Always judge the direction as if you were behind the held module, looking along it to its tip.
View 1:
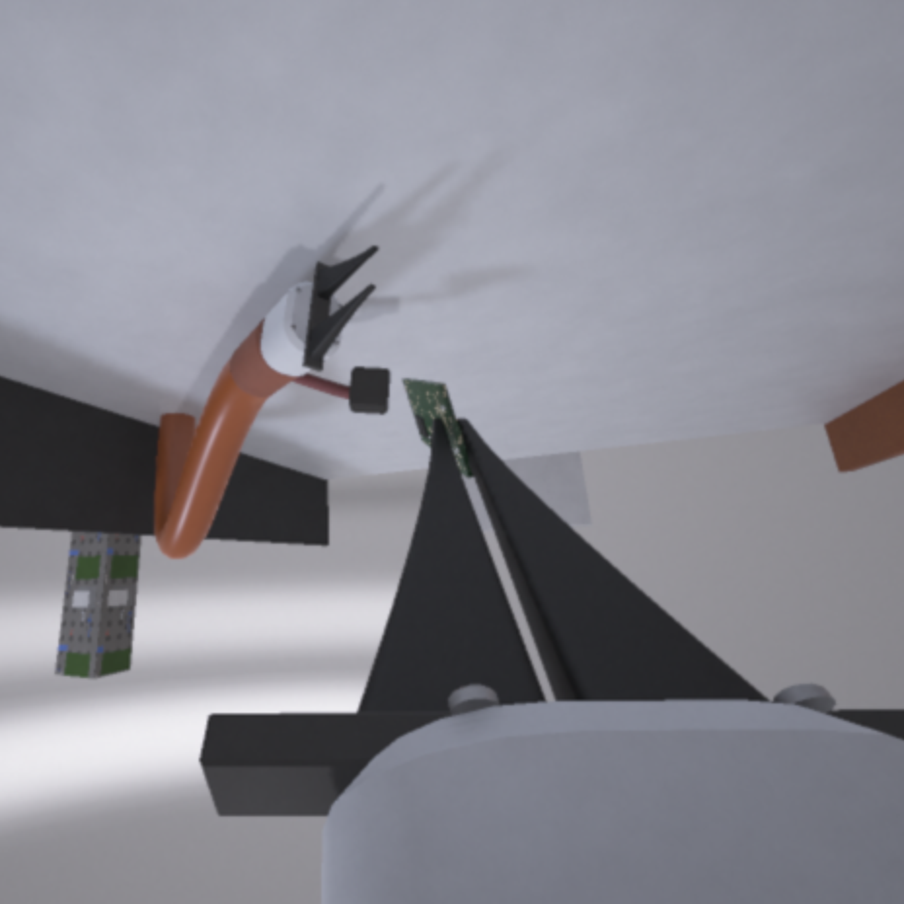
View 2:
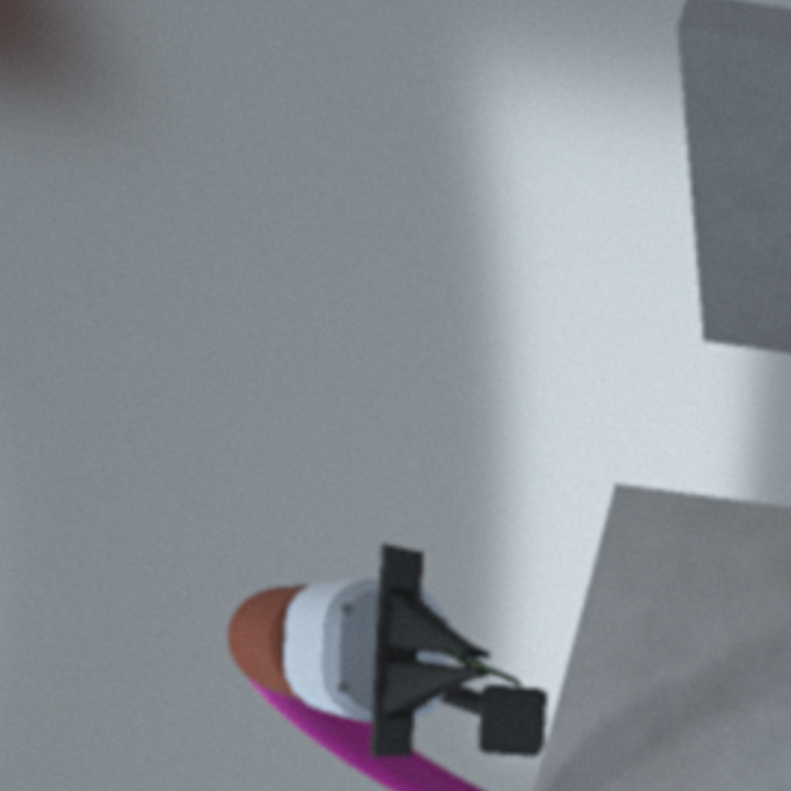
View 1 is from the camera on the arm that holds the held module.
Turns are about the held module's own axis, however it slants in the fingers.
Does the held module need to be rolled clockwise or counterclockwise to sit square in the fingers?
clockwise
